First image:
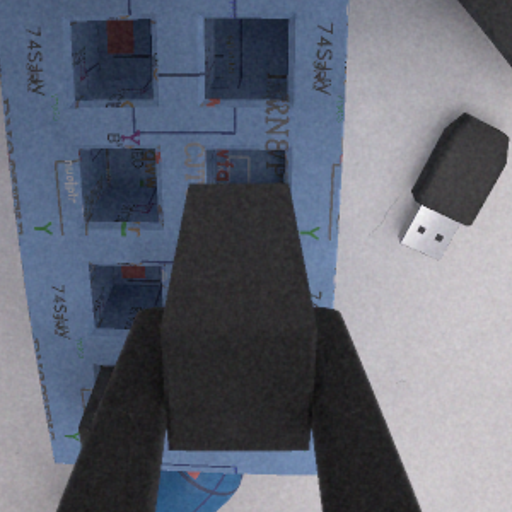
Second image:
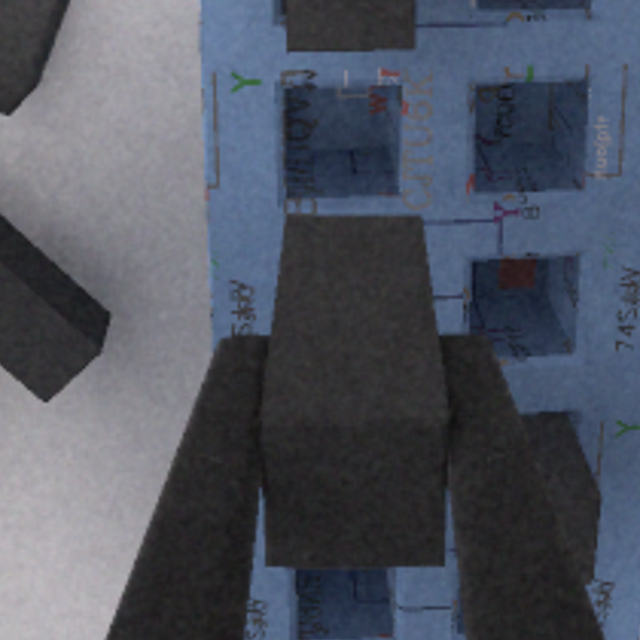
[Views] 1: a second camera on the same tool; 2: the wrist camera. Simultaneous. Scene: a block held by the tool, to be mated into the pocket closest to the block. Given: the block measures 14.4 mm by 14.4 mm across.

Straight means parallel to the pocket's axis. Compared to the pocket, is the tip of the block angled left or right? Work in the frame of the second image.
Right.
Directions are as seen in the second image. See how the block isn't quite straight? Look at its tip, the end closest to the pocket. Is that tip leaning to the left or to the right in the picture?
Right
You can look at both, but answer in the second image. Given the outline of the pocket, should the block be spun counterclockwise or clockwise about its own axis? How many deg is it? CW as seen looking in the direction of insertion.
0.0°
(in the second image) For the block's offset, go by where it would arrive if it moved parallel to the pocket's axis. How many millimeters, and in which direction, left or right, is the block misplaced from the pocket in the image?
1 mm, left
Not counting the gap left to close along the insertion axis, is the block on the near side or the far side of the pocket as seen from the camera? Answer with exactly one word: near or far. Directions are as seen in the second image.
far
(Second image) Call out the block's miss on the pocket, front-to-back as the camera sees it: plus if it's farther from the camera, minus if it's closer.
+5 mm
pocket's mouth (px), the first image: (245, 189)
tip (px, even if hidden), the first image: (238, 228)
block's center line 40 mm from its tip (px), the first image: (238, 379)
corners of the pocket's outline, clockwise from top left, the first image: (205, 150), (286, 152), (284, 227), (206, 225)
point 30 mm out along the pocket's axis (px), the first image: (236, 256)
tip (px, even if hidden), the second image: (354, 275)
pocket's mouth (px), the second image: (343, 145)
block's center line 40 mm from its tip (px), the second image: (354, 478)
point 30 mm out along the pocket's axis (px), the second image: (356, 230)
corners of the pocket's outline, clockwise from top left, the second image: (283, 90), (402, 87), (401, 199), (286, 201)
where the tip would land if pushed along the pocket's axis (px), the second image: (341, 181)
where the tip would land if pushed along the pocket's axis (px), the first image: (247, 165)
